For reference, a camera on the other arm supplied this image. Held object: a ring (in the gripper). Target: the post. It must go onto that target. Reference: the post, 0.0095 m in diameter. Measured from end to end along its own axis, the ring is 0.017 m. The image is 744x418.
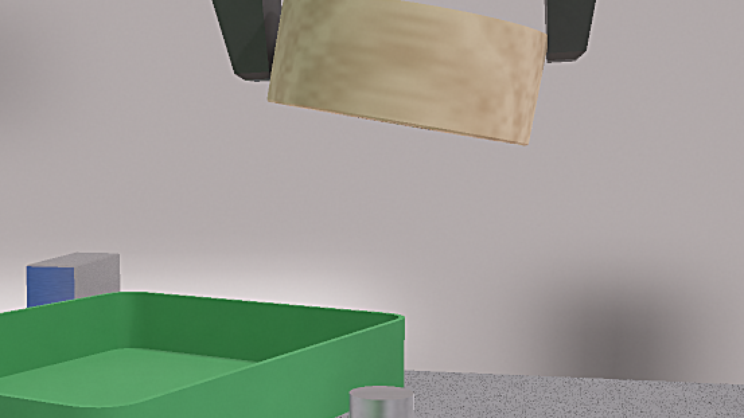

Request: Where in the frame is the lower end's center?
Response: (396, 123)
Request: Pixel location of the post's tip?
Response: (381, 392)
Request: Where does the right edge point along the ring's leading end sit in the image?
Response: (527, 146)
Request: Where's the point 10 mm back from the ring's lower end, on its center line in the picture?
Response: (408, 61)
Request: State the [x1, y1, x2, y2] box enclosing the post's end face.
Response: [349, 385, 413, 400]
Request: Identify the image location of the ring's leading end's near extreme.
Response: (397, 123)
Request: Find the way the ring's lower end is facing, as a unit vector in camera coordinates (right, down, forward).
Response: [-0.17, 0.98, 0.14]
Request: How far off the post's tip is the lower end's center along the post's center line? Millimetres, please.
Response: 39.2 mm
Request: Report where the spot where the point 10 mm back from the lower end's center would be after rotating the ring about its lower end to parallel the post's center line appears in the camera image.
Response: (397, 60)
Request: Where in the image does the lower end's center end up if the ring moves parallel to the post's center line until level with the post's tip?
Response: (394, 365)
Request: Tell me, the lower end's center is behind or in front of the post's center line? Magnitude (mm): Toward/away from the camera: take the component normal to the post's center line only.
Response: 20.6 mm behind
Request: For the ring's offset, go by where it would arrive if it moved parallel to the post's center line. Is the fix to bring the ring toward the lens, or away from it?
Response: Toward the lens, 20.6 mm.
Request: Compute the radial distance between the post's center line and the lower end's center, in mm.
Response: 20.7
